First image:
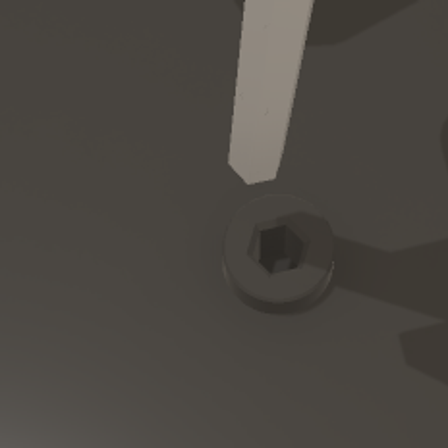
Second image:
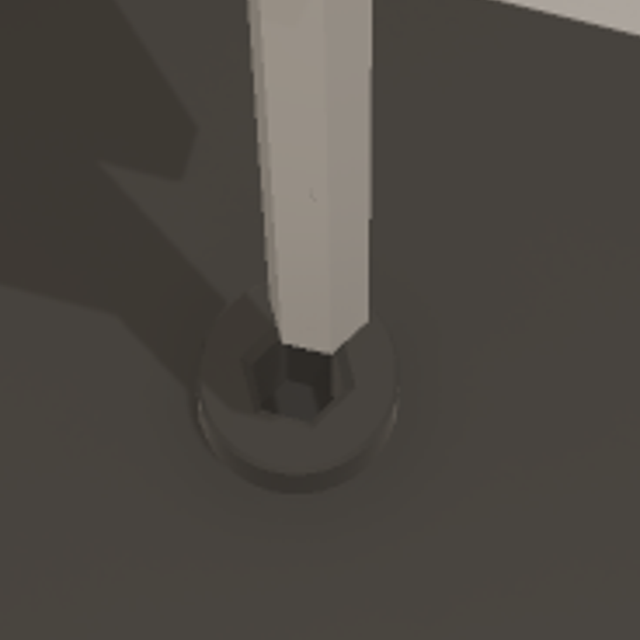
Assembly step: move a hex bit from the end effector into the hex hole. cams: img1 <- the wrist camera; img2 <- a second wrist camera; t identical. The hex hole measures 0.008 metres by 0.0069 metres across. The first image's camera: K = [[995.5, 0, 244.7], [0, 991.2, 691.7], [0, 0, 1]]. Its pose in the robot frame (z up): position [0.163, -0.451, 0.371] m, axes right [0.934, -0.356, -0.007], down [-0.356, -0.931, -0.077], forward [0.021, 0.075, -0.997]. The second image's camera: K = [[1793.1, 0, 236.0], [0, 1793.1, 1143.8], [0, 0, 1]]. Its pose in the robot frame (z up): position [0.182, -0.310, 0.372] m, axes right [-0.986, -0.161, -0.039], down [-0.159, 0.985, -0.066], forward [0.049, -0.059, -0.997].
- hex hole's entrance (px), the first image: (278, 246)
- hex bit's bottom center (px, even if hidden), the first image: (255, 159)
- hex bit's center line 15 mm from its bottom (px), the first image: (265, 90)
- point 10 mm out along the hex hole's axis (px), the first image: (280, 208)
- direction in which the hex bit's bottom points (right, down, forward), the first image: [-0.07, 0.00, 1.00]
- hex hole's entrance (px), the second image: (297, 372)
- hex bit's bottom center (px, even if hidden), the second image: (319, 313)
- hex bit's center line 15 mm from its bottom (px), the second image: (314, 165)
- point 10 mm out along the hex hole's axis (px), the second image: (297, 307)
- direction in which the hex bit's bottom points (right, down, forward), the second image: [0.07, 0.17, 0.98]
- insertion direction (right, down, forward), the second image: [0.04, 0.07, 1.00]
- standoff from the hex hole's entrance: 16.6 mm
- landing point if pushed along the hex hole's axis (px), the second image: (317, 421)
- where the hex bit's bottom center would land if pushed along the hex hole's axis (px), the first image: (254, 228)
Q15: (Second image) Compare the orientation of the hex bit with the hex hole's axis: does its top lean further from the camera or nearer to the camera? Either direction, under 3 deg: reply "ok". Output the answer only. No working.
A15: further
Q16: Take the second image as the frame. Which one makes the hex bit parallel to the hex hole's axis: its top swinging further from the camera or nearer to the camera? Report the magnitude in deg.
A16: nearer, 6 deg
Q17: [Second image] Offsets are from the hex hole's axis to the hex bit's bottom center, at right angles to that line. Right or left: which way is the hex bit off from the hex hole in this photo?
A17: It's off to the right.
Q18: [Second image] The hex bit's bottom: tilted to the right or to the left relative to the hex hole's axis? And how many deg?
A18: right, 2 deg
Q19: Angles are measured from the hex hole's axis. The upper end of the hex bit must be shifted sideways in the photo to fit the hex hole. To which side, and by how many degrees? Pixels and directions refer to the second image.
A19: Right, 2°
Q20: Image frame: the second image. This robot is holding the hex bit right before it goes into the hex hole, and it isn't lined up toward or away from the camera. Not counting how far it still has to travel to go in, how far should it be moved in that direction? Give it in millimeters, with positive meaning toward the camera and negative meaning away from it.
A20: -4.1 mm
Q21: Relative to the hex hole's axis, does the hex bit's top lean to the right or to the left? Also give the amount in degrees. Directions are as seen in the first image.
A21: right, 5 deg
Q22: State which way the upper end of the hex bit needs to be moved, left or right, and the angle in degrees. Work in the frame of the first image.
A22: Left, 5 degrees
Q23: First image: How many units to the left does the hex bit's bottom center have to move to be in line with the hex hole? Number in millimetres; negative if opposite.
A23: -3.5
